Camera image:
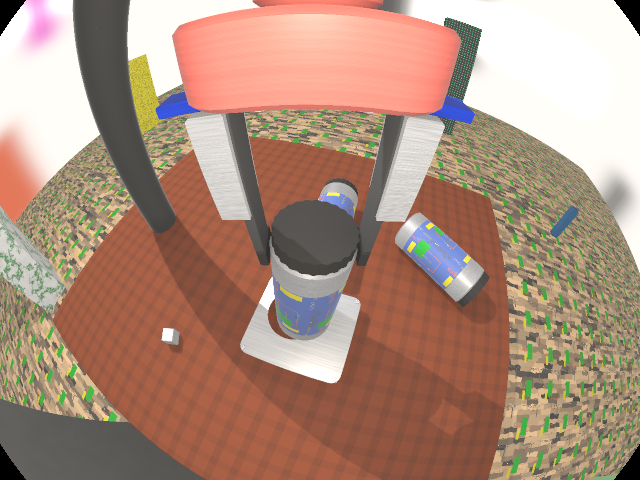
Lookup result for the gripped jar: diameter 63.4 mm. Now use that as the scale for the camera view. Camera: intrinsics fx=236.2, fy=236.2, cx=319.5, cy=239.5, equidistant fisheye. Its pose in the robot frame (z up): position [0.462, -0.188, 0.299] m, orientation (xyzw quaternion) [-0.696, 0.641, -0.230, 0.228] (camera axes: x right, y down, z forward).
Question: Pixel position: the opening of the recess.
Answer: [294, 313]
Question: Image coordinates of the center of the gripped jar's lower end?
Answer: [303, 315]
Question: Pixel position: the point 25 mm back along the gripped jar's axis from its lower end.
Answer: [304, 306]
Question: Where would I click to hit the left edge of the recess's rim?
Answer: [267, 317]
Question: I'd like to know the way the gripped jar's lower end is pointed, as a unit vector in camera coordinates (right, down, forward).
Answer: [-0.11, 0.66, 0.75]
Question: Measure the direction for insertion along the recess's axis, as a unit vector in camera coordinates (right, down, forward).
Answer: [-0.03, 0.61, 0.79]
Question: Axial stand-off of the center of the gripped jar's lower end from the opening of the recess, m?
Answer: Hard to tell from this far: about 0.0000 to 0.0300 m. A closer look would help.
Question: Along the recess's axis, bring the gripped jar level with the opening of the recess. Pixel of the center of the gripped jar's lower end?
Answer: [303, 317]
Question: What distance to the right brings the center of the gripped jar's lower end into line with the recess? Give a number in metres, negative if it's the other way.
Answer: -0.0112
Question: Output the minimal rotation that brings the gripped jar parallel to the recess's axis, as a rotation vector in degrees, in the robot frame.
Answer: [-5, -4, 0]
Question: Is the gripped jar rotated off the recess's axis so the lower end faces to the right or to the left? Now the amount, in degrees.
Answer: 5° left
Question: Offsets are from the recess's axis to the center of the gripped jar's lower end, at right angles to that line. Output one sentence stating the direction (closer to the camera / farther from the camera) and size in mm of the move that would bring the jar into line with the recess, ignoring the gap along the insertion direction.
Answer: Move it 6.8 mm farther from the camera.
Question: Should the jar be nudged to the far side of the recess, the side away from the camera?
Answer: Yes
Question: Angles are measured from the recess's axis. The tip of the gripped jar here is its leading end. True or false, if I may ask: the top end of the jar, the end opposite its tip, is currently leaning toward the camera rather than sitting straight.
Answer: False
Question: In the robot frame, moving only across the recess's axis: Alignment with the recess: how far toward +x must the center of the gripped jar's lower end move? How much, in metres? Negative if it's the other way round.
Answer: +0.0037
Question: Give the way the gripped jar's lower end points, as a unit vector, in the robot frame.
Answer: [-0.07, 0.08, -0.99]
